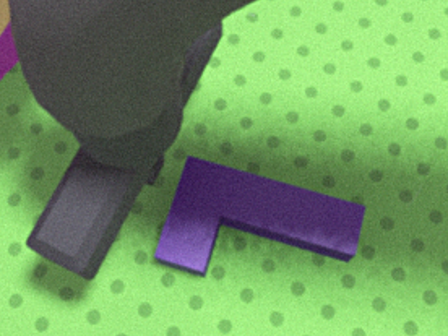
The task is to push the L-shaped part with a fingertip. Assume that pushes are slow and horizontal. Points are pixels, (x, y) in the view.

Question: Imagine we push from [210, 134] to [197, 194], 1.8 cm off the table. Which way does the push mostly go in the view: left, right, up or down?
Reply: down

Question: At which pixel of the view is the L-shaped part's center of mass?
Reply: [249, 216]

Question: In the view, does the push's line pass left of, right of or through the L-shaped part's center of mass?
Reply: Left of it

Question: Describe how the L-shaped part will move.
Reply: It slides, and turns counterclockwise by about 20° (seen from above).
